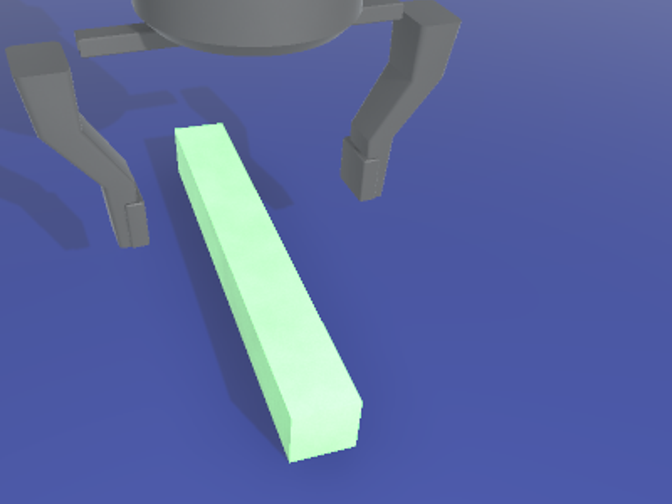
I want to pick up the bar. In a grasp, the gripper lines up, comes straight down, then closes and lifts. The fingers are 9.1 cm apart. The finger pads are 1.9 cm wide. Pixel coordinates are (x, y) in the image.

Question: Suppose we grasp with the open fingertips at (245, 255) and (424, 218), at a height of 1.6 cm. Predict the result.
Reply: A finger hits the bar on the way in.
